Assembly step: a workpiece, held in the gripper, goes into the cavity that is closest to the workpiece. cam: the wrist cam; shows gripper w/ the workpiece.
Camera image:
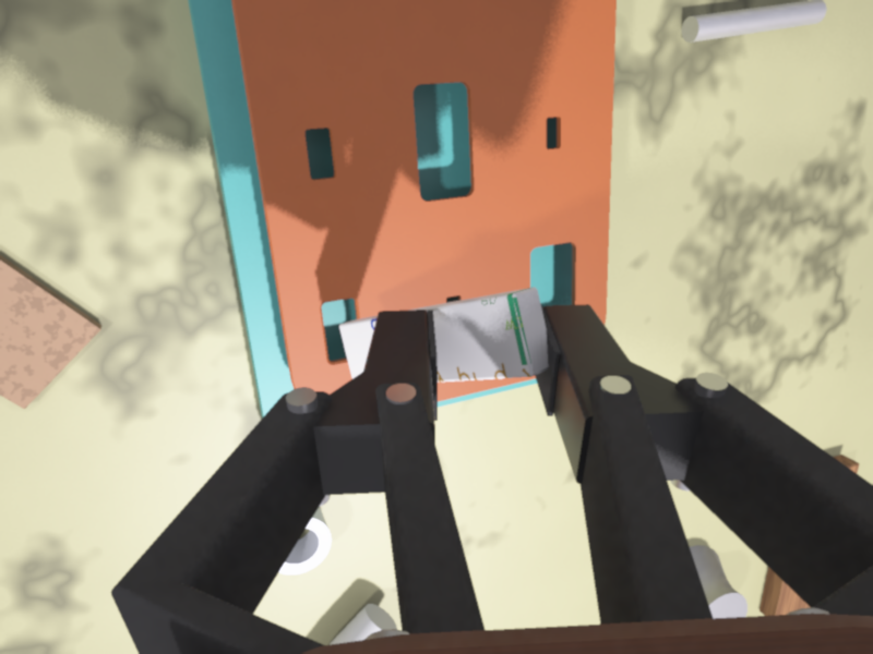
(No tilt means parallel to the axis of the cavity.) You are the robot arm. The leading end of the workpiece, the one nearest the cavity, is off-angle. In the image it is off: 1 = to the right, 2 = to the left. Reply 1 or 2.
2
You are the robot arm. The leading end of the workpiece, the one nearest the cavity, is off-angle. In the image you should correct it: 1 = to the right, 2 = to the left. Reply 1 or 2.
1
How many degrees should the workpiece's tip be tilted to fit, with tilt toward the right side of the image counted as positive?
25°
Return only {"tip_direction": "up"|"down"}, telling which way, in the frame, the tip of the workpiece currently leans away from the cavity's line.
{"tip_direction": "down"}
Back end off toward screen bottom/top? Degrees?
Toward screen top, 19°
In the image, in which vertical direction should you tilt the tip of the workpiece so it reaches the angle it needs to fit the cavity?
Up
